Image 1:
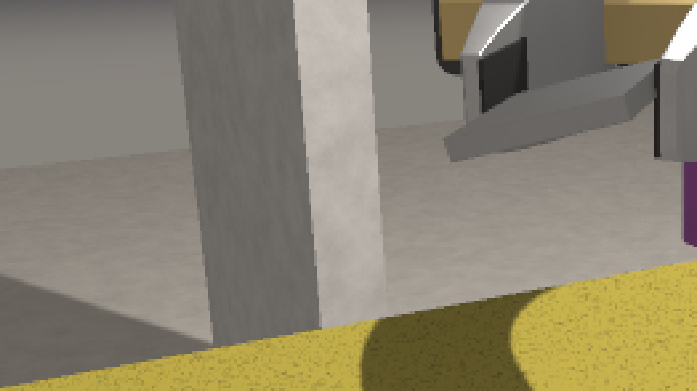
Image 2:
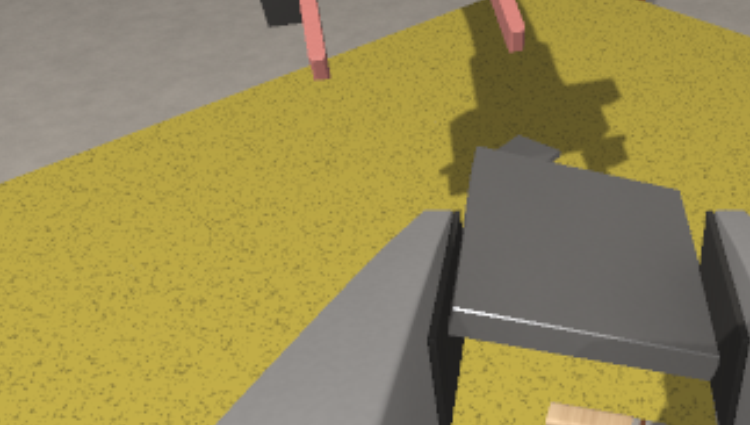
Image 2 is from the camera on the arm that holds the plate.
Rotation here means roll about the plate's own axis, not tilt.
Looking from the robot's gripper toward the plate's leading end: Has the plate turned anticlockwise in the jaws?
No

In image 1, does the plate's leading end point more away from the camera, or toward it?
Toward

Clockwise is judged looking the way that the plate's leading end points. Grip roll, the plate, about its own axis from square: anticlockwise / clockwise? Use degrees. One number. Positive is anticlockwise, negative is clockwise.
-15

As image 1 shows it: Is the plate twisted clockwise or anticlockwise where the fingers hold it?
Anticlockwise

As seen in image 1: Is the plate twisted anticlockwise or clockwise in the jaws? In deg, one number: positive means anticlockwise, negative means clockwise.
15
